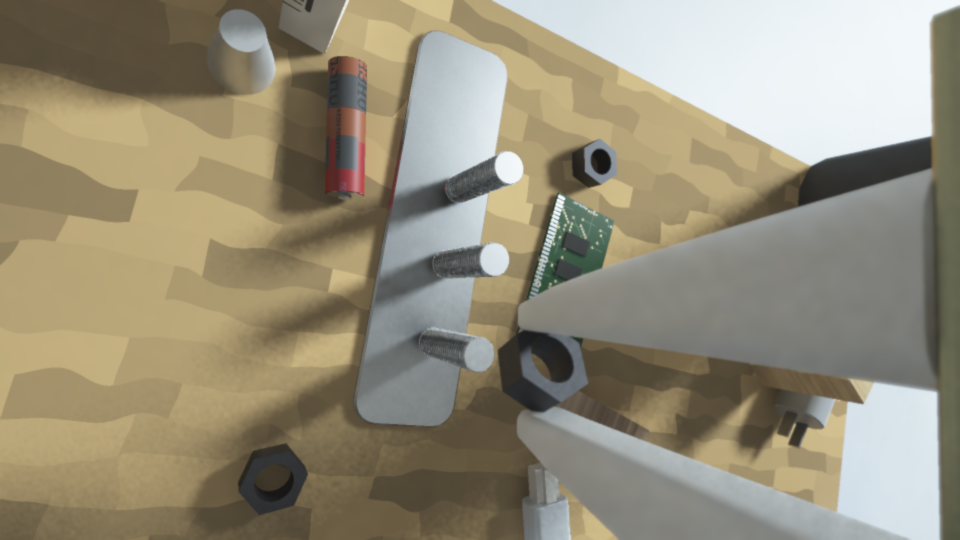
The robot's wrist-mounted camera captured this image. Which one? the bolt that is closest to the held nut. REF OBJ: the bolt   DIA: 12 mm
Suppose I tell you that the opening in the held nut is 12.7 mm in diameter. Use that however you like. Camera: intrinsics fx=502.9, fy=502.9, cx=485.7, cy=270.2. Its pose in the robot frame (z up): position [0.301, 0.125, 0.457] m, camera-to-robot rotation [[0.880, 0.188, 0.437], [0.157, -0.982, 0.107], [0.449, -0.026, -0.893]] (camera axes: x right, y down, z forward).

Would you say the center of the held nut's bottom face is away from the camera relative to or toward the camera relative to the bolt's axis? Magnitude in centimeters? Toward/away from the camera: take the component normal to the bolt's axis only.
Toward, 0.3 cm

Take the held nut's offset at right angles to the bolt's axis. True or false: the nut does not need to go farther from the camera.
False

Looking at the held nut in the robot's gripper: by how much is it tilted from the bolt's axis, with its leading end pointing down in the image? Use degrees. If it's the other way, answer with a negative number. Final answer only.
+31

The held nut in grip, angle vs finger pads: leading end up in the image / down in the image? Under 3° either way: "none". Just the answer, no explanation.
Down

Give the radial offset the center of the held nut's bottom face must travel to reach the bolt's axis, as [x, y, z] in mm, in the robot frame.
[3.3, 0.7, 0.0]

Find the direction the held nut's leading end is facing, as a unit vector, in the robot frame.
[-0.01, -0.52, -0.85]

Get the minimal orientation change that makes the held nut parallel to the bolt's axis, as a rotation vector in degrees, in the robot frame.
[31, 0, 0]

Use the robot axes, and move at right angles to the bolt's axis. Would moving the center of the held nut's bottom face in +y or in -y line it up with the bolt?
+y

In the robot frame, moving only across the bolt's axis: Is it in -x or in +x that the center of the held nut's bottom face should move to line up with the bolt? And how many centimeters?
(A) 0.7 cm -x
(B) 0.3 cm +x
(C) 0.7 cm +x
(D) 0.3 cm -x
B

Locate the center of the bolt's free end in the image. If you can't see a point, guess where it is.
[479, 355]

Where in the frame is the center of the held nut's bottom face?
[530, 374]

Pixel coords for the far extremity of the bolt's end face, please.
[494, 359]

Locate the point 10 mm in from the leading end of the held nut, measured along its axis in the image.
[552, 359]

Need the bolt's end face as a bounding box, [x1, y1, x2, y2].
[463, 337, 494, 372]

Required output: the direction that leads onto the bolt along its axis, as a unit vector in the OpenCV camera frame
[-0.45, 0.03, 0.89]

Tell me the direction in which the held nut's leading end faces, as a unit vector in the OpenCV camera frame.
[-0.47, 0.53, 0.71]

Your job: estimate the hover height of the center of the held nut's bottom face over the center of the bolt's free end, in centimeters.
3.8 cm

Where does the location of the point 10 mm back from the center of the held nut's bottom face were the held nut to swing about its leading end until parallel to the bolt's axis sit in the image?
[552, 381]

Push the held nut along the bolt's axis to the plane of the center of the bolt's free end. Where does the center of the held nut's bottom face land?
[470, 356]
